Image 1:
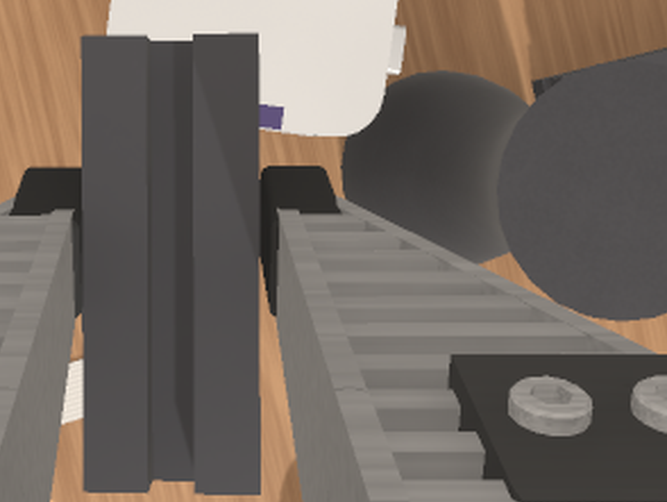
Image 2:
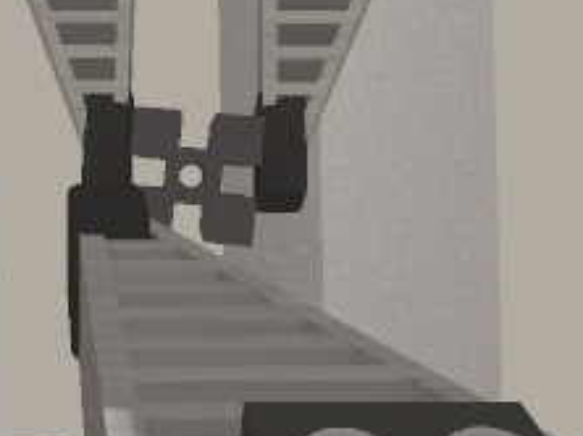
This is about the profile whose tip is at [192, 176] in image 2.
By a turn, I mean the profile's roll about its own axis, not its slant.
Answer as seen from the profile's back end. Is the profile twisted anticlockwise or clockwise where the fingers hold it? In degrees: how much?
Anticlockwise, 4°
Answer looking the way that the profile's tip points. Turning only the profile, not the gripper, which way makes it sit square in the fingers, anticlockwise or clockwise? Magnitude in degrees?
Clockwise, 4°
